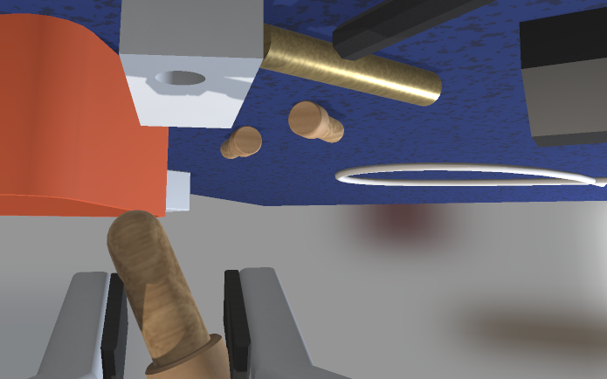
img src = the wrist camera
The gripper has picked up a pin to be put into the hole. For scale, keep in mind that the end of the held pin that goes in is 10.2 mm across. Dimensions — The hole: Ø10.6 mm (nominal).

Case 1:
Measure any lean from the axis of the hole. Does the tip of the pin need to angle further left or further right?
Further right
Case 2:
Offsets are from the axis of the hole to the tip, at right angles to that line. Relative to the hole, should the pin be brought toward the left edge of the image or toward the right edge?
It should be brought toward the right edge.
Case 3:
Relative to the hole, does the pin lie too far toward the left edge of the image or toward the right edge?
It lies too far toward the left edge.
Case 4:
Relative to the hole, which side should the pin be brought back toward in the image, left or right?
Right
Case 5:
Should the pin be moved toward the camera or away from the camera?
away from the camera
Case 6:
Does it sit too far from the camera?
No.
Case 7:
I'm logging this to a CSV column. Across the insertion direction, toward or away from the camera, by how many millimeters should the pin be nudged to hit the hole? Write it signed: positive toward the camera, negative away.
-13.3
